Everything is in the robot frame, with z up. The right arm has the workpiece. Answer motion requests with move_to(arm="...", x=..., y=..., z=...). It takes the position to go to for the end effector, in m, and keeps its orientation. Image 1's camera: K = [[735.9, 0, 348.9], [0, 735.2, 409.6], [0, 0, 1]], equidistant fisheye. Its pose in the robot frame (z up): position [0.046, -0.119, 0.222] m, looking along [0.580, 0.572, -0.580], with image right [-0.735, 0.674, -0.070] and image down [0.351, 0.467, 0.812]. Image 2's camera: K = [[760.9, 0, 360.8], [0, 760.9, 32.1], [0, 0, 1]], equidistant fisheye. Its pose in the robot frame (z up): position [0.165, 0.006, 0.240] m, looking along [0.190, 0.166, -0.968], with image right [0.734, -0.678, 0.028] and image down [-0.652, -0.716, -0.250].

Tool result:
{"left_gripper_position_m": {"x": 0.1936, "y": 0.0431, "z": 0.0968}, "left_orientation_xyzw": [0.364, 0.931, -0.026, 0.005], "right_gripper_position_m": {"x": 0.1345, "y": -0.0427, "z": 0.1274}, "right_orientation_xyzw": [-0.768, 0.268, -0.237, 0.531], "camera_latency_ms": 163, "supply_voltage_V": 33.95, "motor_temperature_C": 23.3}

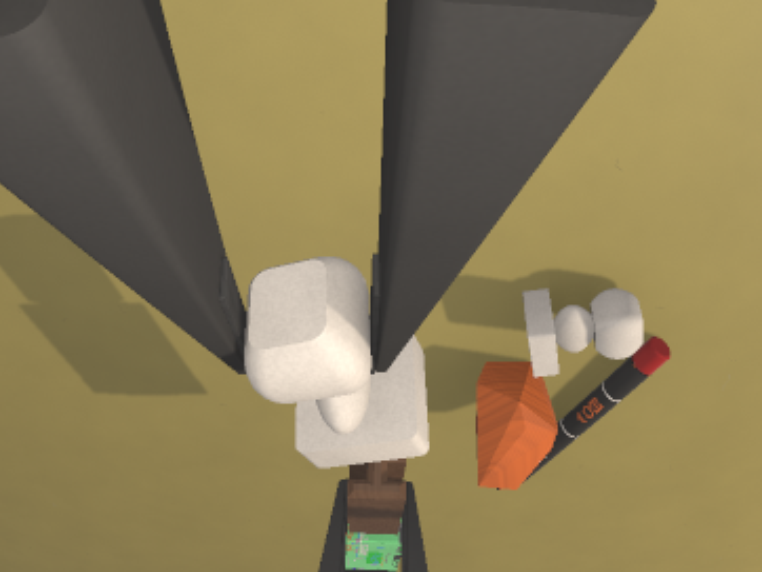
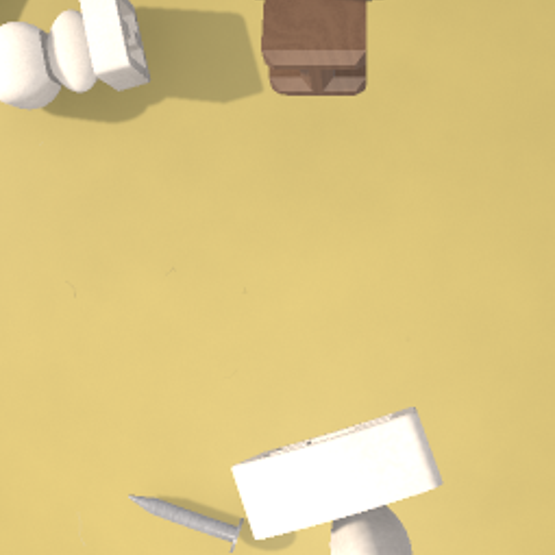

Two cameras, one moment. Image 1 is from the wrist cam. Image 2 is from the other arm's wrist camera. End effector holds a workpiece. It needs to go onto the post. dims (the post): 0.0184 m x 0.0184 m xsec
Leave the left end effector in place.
move_to(arm="left", x=0.1936, y=0.0431, z=0.0968)
